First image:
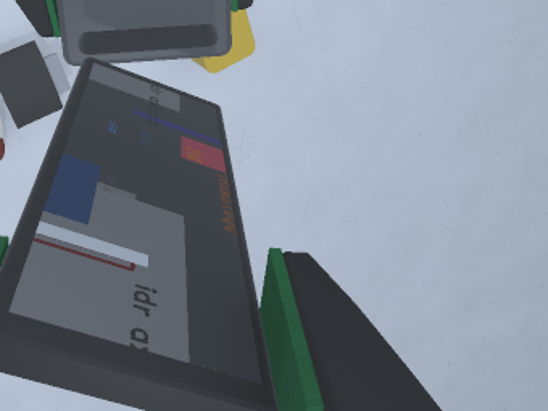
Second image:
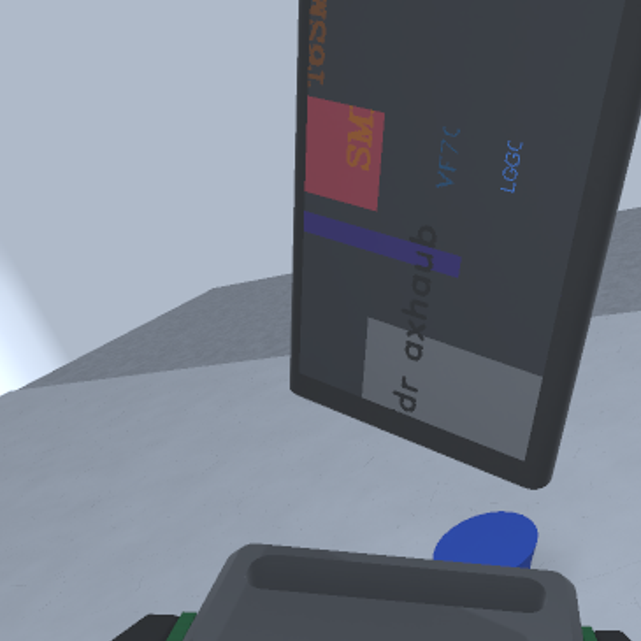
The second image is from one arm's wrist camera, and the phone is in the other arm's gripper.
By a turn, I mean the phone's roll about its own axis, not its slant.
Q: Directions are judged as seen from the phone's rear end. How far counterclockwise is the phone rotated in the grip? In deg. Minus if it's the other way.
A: -18

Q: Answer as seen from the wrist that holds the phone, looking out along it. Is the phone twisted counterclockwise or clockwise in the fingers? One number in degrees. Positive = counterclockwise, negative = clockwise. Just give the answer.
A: -18
